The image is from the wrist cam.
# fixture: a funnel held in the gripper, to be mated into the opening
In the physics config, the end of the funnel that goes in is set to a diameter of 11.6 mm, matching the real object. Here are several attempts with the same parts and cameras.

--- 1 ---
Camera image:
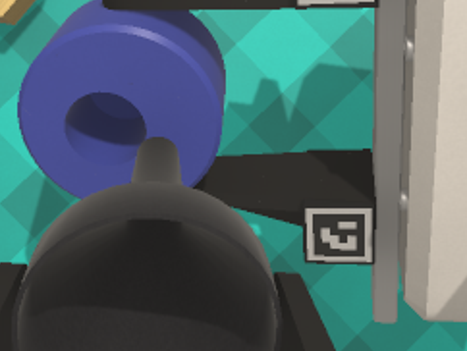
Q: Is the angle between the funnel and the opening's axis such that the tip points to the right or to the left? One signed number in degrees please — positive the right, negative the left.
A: -3
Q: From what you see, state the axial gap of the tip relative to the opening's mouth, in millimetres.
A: 0.9 mm

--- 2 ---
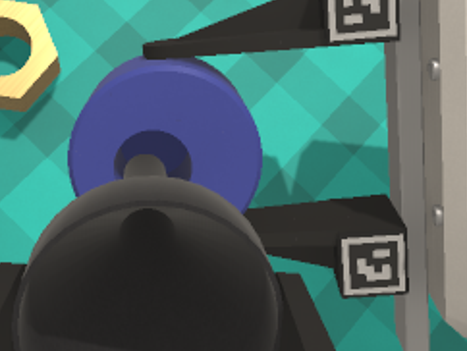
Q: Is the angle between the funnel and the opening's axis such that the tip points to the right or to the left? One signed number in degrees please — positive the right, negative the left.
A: -3
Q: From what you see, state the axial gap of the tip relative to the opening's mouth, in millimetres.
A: 5.6 mm

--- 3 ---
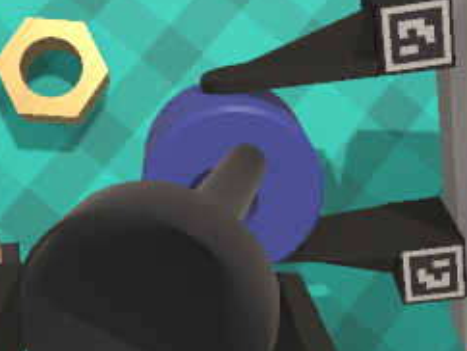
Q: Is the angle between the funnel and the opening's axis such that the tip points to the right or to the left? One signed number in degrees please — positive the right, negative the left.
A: 18
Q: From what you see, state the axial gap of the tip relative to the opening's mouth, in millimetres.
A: 12.6 mm

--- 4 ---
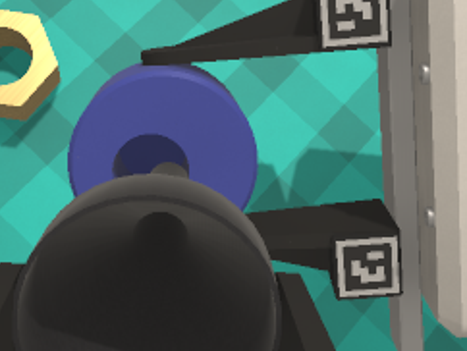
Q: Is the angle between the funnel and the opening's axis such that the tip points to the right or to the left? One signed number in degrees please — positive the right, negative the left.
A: 3
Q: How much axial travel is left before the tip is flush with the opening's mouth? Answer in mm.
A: Hard to tell when looking along the axis: about 4 to 22 mm. A side view would settle it.

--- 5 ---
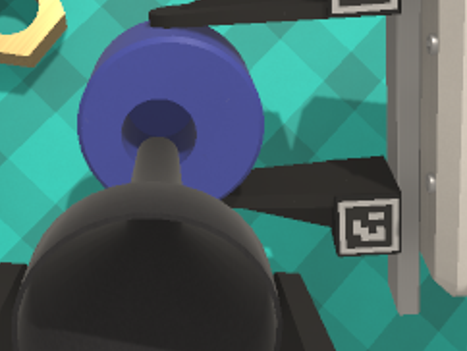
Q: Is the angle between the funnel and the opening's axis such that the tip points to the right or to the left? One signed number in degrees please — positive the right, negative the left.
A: 0
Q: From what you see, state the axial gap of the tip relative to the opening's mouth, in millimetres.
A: 14.3 mm

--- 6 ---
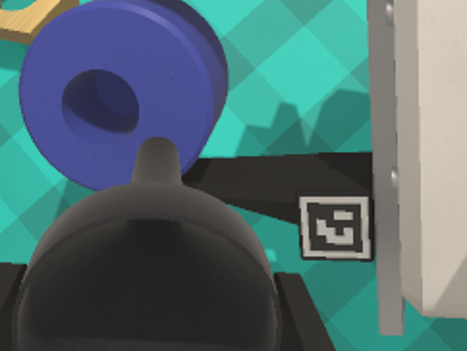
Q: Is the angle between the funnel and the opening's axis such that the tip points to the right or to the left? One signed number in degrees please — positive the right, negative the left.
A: -12
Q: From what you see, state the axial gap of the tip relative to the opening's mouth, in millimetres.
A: 3.2 mm

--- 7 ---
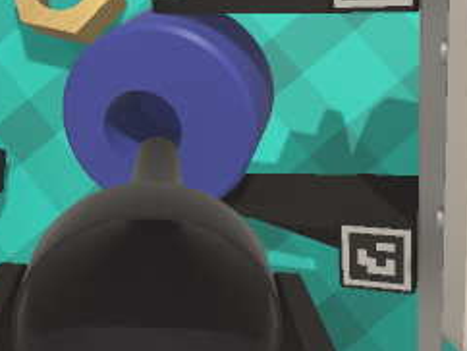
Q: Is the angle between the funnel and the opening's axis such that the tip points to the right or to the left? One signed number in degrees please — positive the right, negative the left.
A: -16
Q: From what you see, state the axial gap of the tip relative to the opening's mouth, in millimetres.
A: 2.2 mm
